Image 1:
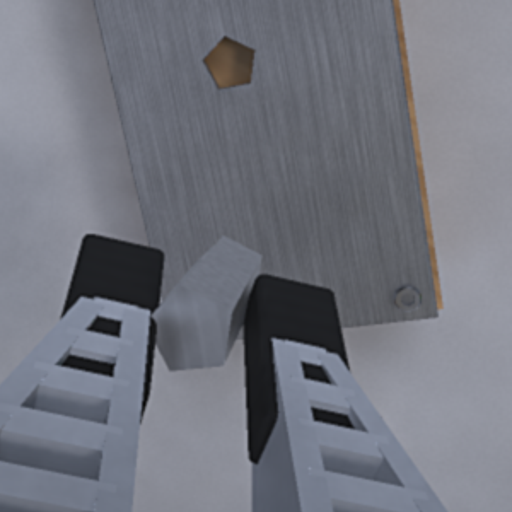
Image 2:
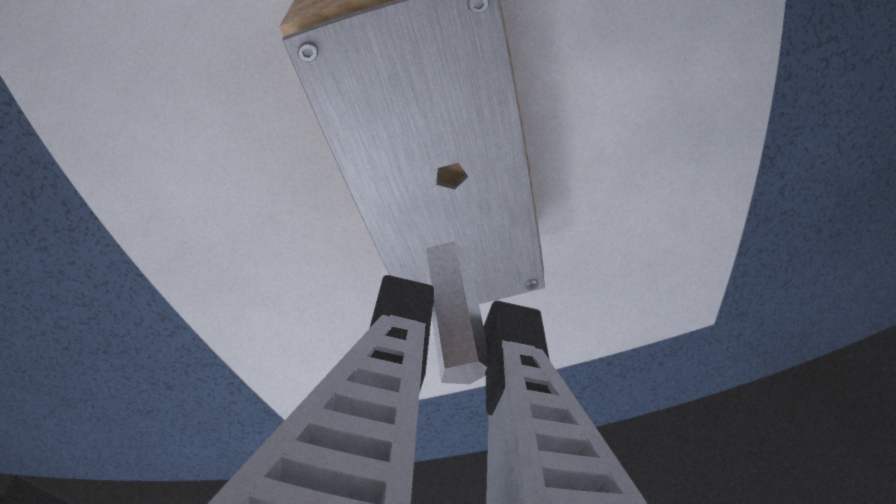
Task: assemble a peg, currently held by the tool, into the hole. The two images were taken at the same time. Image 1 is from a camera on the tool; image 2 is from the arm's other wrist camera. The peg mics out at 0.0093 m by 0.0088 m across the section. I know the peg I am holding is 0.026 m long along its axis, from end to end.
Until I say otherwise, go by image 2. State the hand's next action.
Swing the peg's tail end 7° to the near side, pivoting on its tip. Shift the peg 5.2 mm right and 22.5 mm to the far side. Then push it straight in.
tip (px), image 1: (229, 270)
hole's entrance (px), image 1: (230, 64)
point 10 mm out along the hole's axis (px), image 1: (222, 69)
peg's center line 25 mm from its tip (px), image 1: (191, 329)
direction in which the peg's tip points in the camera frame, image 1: [0.21, -0.15, 0.97]
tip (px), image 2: (444, 256)
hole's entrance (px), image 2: (451, 176)
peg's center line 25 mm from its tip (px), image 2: (464, 369)
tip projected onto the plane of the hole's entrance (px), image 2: (422, 118)
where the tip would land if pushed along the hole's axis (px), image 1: (267, 173)
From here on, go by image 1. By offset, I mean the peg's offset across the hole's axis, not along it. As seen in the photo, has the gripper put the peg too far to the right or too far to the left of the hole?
It has put it too far to the right.
